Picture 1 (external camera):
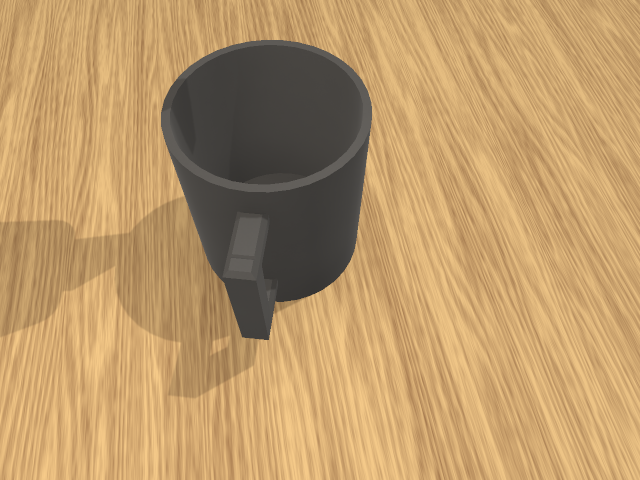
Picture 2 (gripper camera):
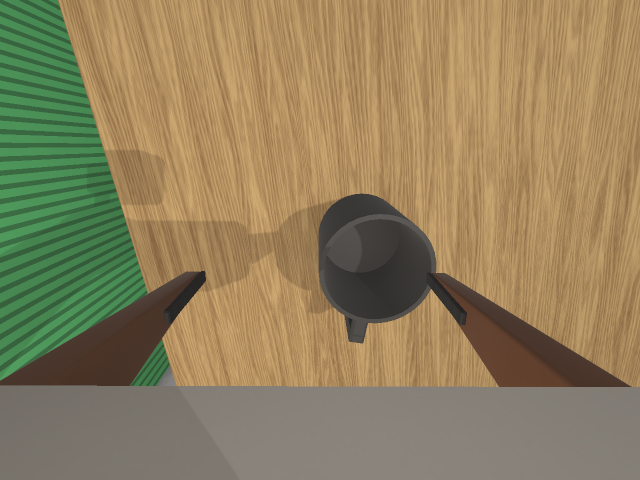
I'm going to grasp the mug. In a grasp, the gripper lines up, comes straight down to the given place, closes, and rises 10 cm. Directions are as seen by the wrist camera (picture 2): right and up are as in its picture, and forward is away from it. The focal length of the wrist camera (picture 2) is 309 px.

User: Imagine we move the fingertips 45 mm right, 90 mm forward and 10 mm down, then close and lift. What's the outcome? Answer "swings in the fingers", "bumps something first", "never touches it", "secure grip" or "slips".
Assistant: secure grip

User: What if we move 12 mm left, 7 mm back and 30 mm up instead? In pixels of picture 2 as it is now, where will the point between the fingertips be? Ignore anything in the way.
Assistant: (287, 207)

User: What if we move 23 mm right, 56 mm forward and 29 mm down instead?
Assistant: (353, 312)

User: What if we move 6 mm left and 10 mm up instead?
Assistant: (304, 253)

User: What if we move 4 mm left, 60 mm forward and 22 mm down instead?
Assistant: (311, 299)
